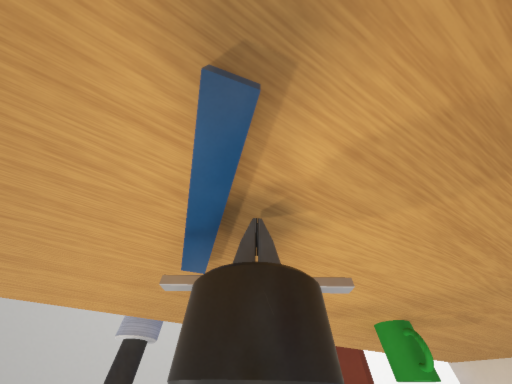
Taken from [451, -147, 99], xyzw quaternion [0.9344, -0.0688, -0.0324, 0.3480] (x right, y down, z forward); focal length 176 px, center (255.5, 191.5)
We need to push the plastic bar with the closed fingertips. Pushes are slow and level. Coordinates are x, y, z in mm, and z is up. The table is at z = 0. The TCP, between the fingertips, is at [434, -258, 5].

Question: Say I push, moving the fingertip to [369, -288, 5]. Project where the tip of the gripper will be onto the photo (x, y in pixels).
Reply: [196, 246]

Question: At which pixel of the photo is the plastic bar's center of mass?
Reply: [206, 211]

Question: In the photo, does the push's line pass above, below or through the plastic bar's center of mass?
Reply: Below it

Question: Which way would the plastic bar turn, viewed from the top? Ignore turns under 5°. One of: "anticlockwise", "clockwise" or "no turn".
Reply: clockwise
